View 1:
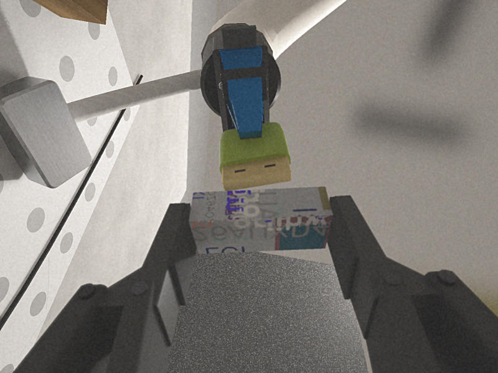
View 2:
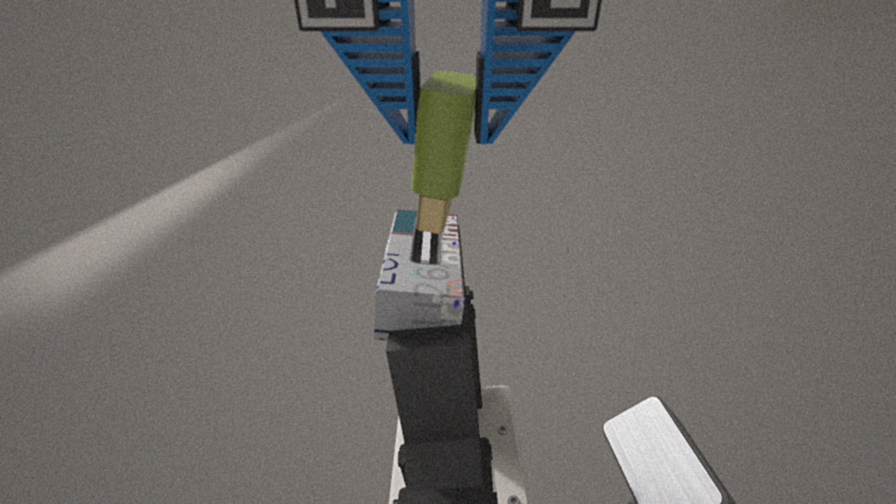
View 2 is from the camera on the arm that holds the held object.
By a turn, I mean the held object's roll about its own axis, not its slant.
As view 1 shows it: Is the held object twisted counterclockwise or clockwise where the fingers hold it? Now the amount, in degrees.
counterclockwise, 6°

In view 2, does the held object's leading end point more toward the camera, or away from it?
away

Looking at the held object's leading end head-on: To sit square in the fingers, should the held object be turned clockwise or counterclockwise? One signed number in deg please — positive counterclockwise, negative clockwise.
-6

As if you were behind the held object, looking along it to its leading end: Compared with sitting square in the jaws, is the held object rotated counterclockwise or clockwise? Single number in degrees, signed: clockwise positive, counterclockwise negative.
6
